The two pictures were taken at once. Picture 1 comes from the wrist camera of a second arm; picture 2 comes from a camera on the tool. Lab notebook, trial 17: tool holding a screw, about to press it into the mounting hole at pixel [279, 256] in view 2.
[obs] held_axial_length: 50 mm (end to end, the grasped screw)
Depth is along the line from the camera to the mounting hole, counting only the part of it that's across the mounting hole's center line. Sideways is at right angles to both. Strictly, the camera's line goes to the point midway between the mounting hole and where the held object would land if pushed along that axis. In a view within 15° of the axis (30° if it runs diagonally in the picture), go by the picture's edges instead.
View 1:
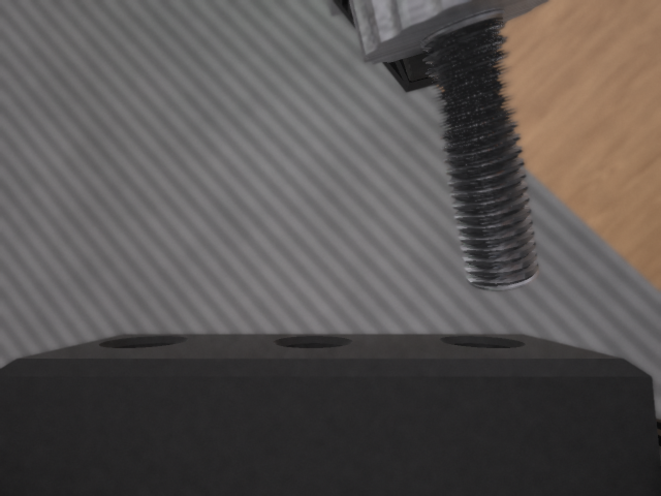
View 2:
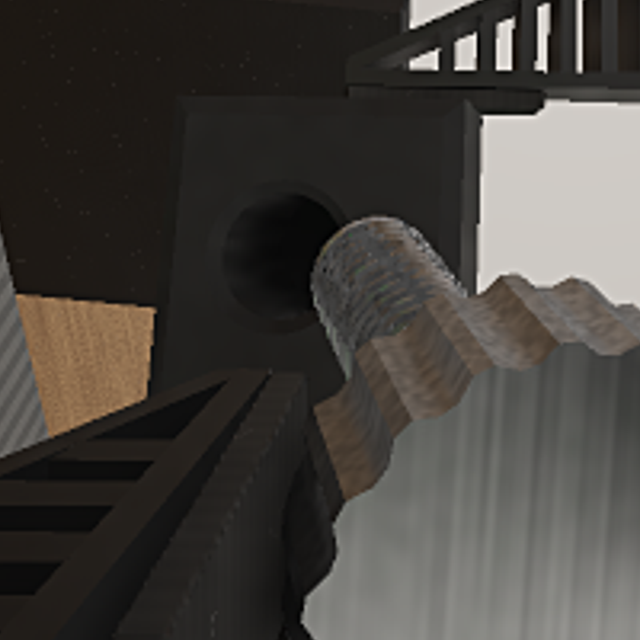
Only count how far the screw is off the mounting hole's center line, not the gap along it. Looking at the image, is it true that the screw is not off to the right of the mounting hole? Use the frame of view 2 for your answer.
No
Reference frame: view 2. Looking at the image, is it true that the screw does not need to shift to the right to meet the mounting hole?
Yes
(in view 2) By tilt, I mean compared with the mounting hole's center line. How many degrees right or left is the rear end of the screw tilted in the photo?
22° right.
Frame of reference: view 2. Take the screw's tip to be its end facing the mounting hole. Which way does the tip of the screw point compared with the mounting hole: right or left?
Left
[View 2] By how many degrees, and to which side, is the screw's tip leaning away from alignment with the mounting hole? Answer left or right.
22 degrees, left
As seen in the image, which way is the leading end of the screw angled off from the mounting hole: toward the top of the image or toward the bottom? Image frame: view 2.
top
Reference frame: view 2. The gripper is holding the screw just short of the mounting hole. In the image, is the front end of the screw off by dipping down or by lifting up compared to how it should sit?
up
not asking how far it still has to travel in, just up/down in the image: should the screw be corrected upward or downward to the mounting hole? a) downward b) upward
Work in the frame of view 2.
b
